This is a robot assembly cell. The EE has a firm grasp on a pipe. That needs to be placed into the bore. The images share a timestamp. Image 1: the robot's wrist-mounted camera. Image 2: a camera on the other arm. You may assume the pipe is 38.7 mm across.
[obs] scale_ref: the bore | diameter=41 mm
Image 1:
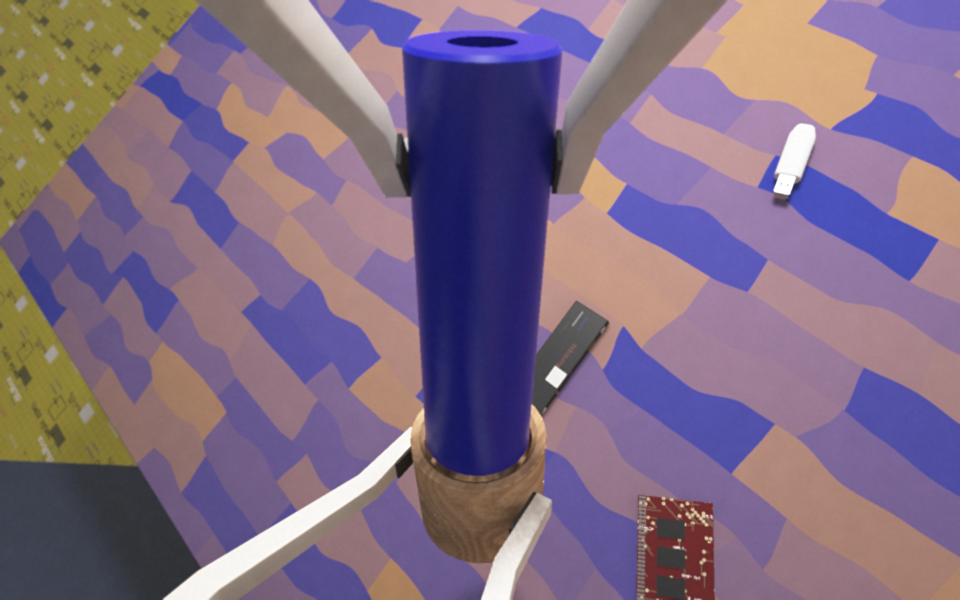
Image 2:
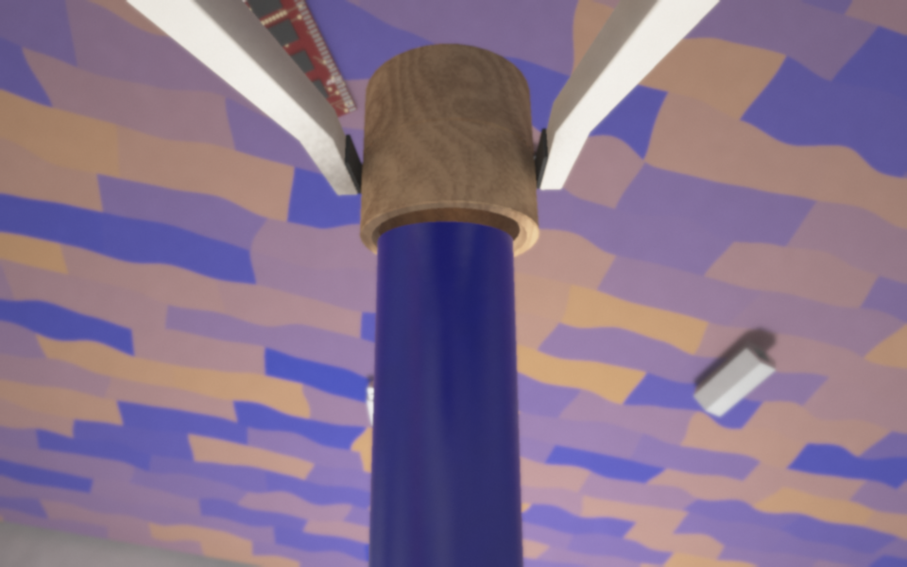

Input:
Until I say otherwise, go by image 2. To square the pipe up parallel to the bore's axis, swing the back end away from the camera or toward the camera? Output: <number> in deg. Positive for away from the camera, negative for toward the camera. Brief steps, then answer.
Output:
If it were straight, the pipe would be seen about 69° from end-on
It's seen about 73° from end-on
Its back end leans 73 - 69 = 4° away from the camera, so its tip points toward the camera
Answer: -4
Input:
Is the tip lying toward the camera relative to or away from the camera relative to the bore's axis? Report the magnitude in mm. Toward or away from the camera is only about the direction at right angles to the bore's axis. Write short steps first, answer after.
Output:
Image 2: tip at x=445, y=244, bore at x=449, y=240
Image 1: tip at x=477, y=434, bore at x=478, y=432
Let g be the gap along the axis, d the offset away from image 2's camera, and s the offset to the right in image 2
s ≈ -1.2 mm
In image 2 it looks 1.1 mm out along the axis: 0.93 g + 0.37 d = 1.1
In image 1 it looks -0.3 mm across the axis (right is positive): 0.61 d - 0.79 s = -0.3
Solving: g = 2.0 mm, d = -2.0 mm
Answer: 2.0 mm toward
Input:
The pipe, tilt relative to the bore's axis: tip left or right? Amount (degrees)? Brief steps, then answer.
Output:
Tip at x=445, y=244
50 mm back along its center line: x=445, y=425
If it were straight, that would be at x=447, y=425
The difference has a component of 1.7 px left
At about 3.82 px/mm, that's 1.7 / 3.82 = 0.4 mm
Its back end leans asin(0.4 / 50) = 0° that way
Answer: 0 degrees
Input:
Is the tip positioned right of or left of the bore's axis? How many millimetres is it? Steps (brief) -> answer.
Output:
Tip at x=445, y=244, bore at x=449, y=240
Gap along the axis ≈ 2.0 mm
Pushed straight in, it lands at x=445, y=237
Its miss has a component of 4.0 px left
Scale that way ≈ 3.46 px/mm
Offset = 4.0 / 3.46 = 1.2 mm
Answer: 1.2 mm left
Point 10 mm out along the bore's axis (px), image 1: x=477, y=414
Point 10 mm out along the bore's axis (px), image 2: x=450, y=273
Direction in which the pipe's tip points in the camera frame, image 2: [-0.01, -0.97, 0.22]
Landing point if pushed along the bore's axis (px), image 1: x=477, y=437
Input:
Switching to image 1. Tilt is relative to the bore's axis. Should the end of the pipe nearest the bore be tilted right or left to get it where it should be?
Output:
right
